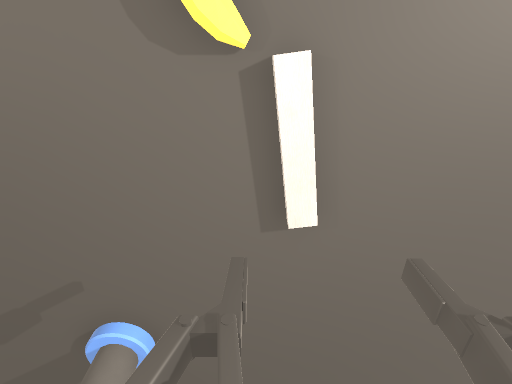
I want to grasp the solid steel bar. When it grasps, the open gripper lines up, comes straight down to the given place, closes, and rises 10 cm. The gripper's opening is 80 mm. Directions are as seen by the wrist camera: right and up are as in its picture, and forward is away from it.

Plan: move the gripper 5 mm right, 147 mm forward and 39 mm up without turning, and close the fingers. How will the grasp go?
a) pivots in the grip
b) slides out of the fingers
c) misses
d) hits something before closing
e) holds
a

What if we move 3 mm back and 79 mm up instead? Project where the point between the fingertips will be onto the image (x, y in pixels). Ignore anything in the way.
(327, 110)

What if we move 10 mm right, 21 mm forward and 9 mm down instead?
(334, 274)
